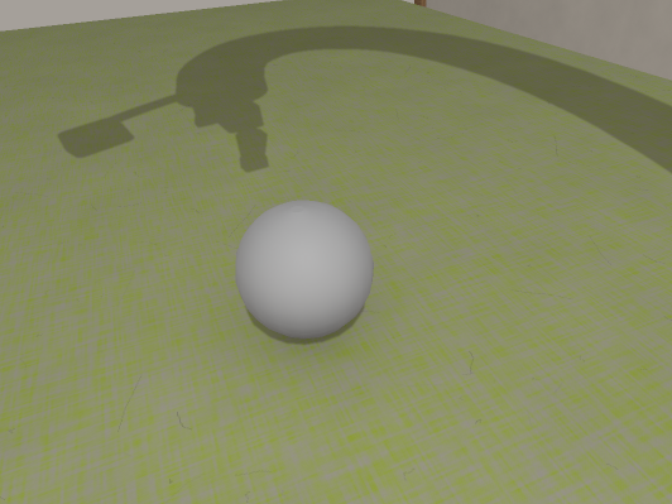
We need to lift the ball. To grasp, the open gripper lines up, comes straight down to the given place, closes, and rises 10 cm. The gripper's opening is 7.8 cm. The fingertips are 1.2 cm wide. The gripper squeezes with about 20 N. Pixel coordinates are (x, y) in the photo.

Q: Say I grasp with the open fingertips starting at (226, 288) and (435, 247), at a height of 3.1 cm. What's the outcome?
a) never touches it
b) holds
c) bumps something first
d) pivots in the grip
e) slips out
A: b
